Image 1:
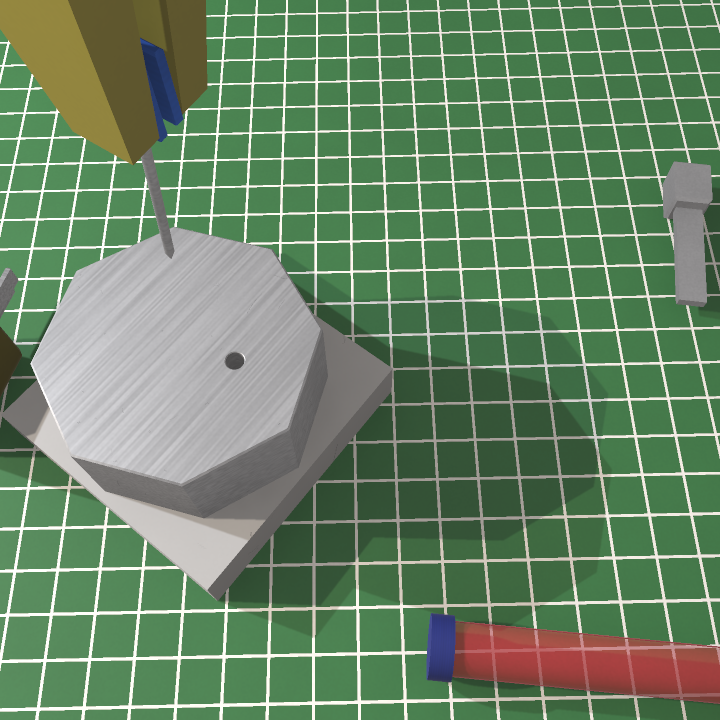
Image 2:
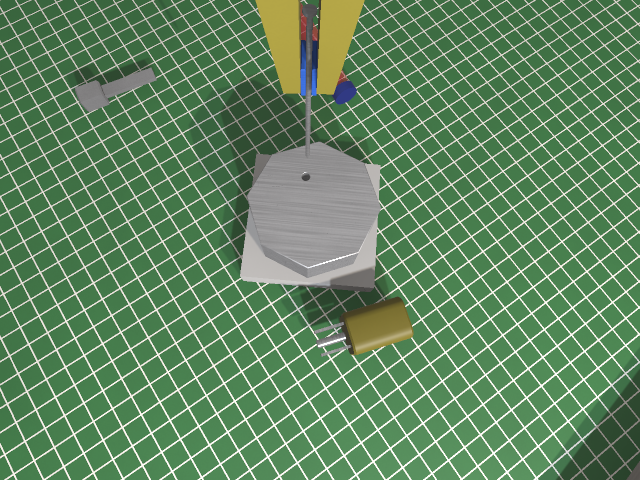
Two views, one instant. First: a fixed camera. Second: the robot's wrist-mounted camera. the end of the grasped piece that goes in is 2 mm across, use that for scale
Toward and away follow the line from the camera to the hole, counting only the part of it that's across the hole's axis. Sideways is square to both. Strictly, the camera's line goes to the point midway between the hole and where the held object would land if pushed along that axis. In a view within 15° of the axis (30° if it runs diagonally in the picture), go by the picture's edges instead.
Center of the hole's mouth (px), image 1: (234, 360)
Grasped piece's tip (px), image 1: (171, 258)
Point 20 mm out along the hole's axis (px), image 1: (221, 322)
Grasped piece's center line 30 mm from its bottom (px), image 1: (151, 174)
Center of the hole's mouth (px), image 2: (305, 176)
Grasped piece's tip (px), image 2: (307, 158)
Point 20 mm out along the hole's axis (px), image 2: (305, 160)
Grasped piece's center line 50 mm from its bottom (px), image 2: (308, 78)
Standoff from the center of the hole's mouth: 40 mm
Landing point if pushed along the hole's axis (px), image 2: (307, 191)
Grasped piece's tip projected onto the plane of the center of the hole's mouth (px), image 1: (206, 346)
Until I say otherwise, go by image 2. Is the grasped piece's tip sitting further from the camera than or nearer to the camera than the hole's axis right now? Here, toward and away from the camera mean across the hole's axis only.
Nearer
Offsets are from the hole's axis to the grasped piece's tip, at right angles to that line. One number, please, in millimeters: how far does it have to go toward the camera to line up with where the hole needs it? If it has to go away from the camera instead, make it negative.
-8 mm
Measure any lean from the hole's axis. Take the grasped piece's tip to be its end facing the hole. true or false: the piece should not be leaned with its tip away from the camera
false
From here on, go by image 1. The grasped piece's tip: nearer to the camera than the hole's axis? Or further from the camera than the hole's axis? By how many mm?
Further, 6 mm
